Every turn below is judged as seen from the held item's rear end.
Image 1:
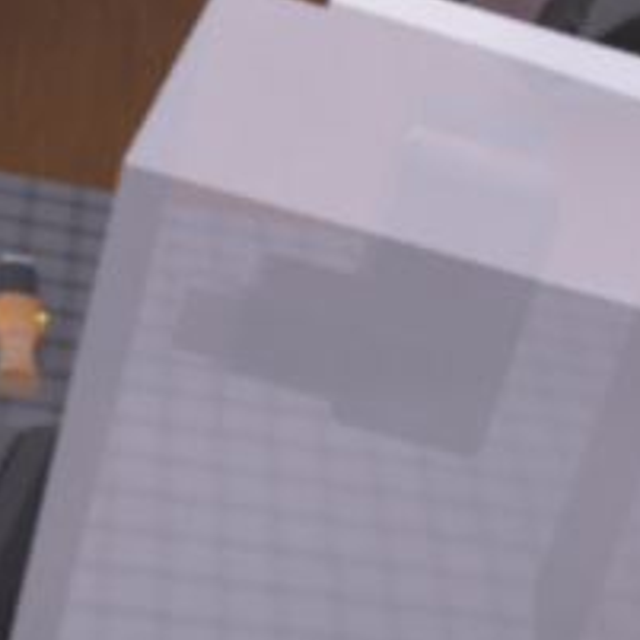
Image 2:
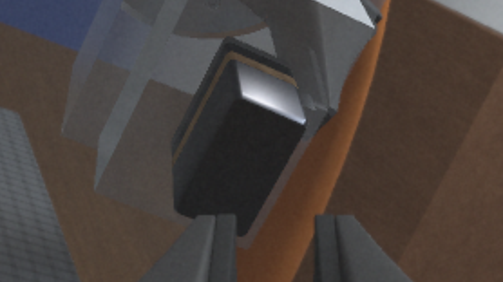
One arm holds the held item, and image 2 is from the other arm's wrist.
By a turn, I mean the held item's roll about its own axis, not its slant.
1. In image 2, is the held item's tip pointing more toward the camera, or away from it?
toward
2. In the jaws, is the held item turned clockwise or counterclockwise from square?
clockwise
